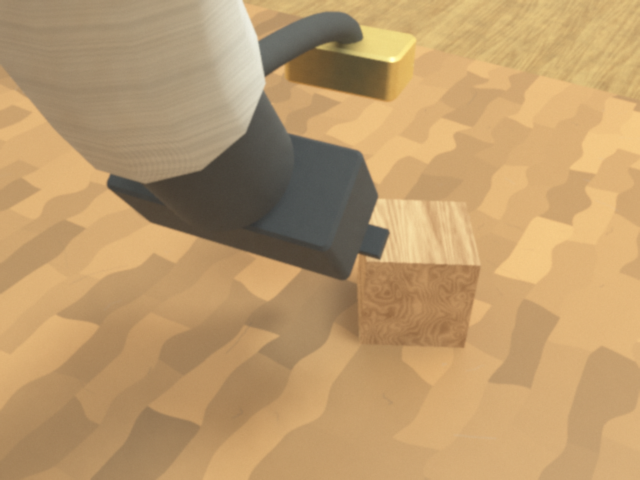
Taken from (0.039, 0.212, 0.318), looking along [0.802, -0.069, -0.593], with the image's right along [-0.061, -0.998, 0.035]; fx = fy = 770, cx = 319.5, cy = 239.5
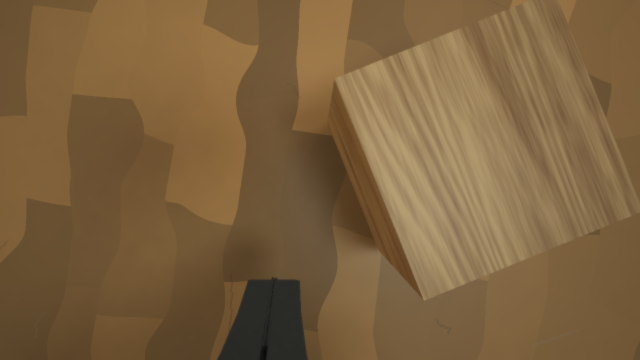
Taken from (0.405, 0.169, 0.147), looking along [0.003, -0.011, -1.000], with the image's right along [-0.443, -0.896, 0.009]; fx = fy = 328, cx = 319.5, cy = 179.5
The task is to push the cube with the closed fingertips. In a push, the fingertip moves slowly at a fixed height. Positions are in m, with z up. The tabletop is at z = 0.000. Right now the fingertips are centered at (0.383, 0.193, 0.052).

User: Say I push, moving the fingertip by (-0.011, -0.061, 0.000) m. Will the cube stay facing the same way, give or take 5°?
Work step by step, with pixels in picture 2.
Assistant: The push goes from (275, 289) to (480, 228).
In picture 2, it goes mostly right.
The center of mass is at (443, 154). Projected to the push's height, it's at (471, 148).
The push's line passes below the center of mass.
Pushing right, below the center of mass, turns it counterclockwise.
Answer: No
